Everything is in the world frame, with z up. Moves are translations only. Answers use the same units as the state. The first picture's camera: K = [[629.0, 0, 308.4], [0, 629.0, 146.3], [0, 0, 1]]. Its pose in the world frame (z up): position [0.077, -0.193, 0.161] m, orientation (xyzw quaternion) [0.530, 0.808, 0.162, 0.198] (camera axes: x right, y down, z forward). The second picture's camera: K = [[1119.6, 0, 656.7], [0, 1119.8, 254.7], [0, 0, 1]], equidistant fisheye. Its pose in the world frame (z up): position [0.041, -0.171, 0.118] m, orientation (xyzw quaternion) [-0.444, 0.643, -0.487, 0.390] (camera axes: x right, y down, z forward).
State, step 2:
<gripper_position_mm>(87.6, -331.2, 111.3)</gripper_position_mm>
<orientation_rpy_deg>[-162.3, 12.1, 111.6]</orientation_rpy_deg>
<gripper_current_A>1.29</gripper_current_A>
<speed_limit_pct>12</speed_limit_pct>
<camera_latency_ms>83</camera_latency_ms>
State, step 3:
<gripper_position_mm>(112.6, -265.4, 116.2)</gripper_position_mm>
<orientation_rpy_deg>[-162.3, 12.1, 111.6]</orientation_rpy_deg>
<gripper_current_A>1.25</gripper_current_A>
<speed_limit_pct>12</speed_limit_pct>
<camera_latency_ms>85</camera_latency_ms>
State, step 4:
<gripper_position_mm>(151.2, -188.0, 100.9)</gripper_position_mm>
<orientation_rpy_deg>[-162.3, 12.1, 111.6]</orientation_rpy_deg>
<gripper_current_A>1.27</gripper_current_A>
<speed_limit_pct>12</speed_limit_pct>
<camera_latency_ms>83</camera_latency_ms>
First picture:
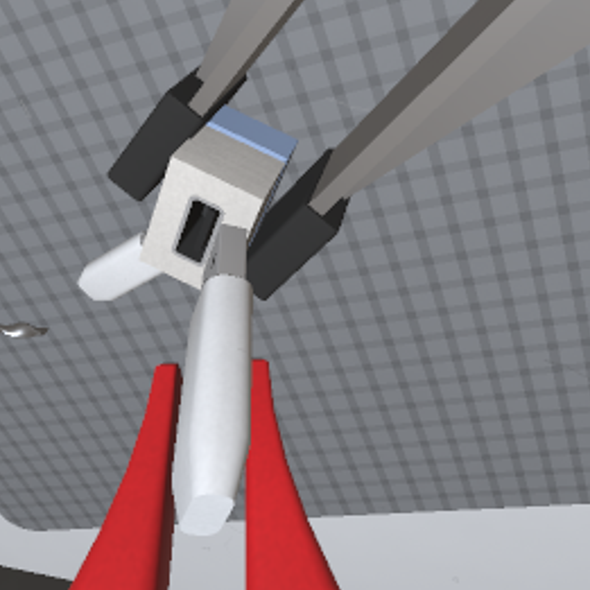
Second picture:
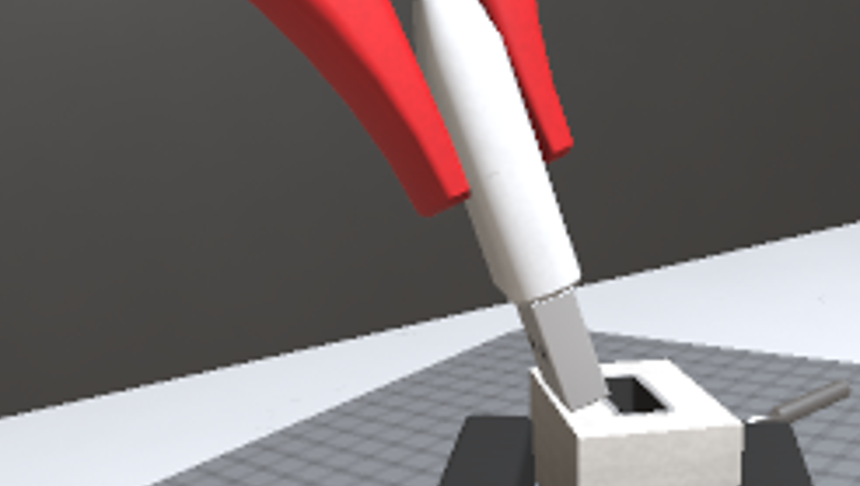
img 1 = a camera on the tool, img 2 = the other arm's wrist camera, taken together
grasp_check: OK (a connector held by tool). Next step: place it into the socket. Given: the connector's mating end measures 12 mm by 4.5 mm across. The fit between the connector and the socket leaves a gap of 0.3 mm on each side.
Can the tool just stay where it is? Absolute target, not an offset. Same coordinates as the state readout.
(151.2, -188.0, 100.9)
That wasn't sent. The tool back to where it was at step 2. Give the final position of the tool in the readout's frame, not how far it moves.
(87.6, -331.2, 111.3)
